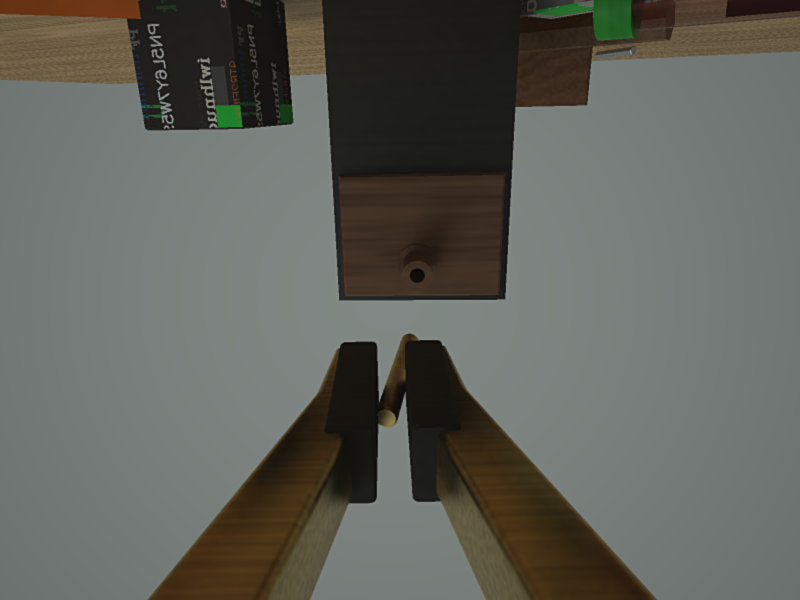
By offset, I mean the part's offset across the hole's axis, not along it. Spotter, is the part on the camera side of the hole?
No
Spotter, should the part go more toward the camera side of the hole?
Yes
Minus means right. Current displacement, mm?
2.0 mm
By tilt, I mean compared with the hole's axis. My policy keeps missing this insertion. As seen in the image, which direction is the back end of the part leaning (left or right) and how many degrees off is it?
Left, 7 degrees
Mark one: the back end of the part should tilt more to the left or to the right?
right
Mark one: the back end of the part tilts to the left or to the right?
left
